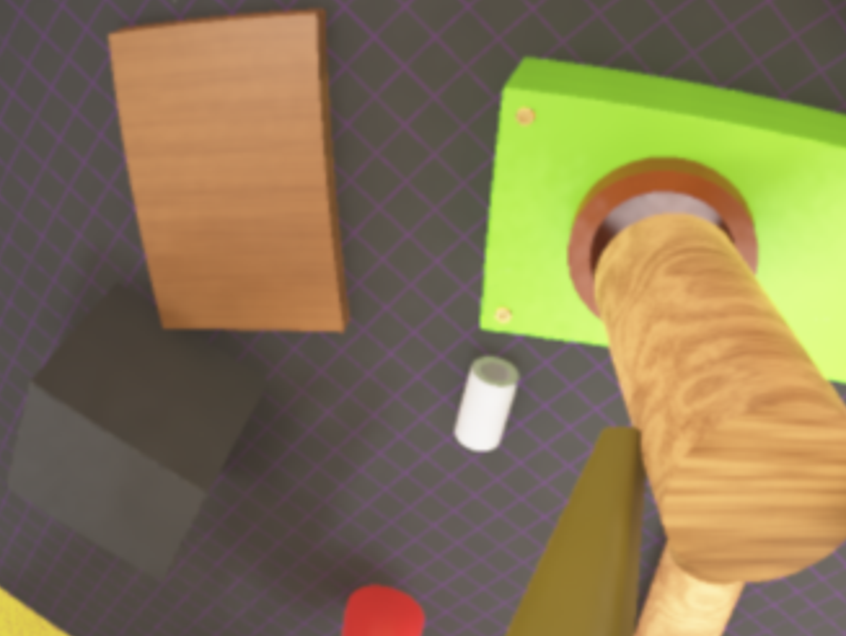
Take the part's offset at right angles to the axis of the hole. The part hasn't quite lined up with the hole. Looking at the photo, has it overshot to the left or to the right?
It has overshot to the right.
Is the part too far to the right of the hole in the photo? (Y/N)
Y
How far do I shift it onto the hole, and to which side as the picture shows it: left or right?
1.1 mm to the left
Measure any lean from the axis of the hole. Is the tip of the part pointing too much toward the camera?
No
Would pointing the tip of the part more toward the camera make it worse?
No
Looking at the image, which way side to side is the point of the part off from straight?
Left
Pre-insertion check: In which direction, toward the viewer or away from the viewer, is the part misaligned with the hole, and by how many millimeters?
Toward the viewer, 6.7 mm
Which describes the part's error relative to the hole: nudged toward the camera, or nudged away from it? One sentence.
It's nudged toward the camera.
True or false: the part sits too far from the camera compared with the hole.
False
